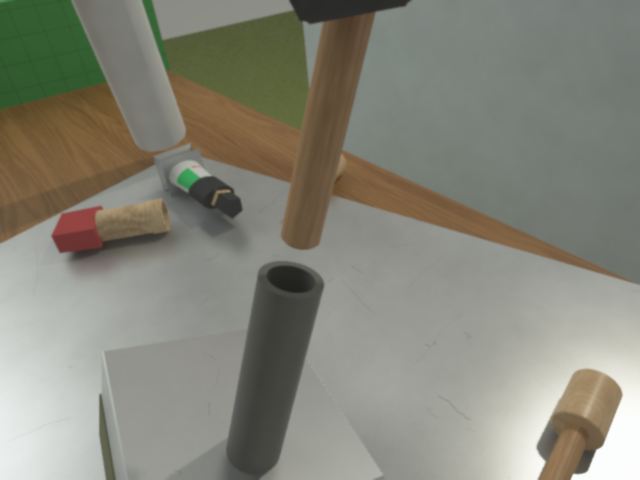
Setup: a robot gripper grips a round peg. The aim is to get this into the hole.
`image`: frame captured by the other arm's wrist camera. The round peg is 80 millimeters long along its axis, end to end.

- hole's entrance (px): (291, 278)
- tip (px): (299, 242)
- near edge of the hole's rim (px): (288, 292)
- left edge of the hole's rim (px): (266, 273)
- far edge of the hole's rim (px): (294, 266)
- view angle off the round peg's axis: 63.1 degrees
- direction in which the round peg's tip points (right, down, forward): [-0.21, 0.87, 0.44]
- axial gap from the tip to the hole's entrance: 10.1 mm
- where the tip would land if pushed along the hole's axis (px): (291, 278)
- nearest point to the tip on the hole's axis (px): (299, 242)
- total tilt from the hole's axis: 0.0 degrees
